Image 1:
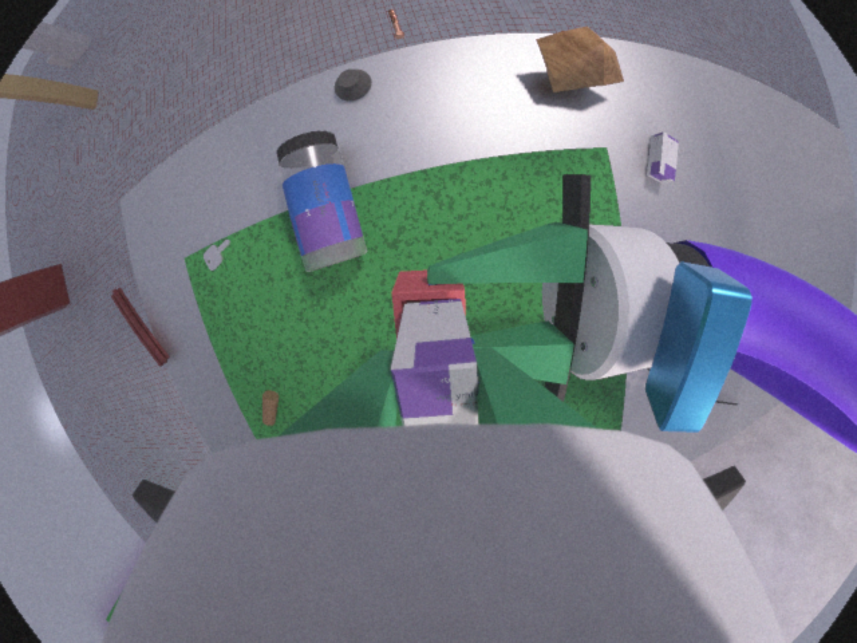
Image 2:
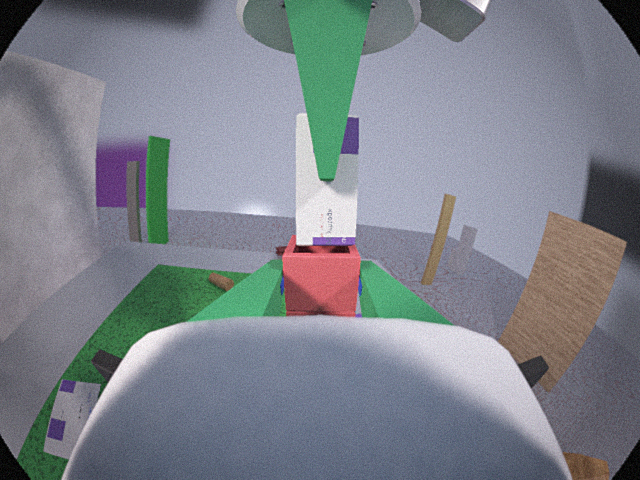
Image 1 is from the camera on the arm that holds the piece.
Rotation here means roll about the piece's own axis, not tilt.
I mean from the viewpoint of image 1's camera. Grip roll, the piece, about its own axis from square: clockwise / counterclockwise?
counterclockwise
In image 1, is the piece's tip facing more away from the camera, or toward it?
away
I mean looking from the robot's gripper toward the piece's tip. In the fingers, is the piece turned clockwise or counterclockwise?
counterclockwise
